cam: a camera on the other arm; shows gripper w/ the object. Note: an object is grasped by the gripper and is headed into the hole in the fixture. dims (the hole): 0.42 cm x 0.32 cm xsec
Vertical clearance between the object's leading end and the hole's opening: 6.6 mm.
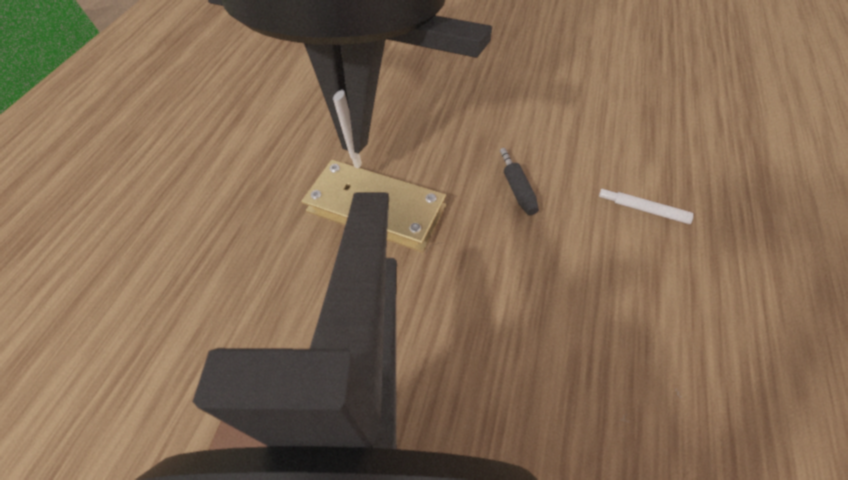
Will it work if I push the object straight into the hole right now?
No. Shift the object 8 mm left and 6 mm closer to the camera. Then guide it straight in.
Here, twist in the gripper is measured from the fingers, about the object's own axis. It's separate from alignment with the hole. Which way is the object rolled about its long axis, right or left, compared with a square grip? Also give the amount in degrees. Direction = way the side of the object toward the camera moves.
Can't tell exactly from this view: somewhere between 31.0 degrees left and 8.0 degrees right. A closer look or another angle would help.
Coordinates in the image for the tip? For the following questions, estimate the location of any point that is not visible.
(358, 165)
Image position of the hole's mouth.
(347, 186)
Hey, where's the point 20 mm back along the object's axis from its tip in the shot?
(349, 134)
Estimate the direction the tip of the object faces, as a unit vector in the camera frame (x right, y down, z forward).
[0.05, 0.54, 0.84]
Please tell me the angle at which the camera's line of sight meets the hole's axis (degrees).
41.4
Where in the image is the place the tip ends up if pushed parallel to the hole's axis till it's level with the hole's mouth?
(360, 173)
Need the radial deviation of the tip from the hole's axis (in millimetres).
10
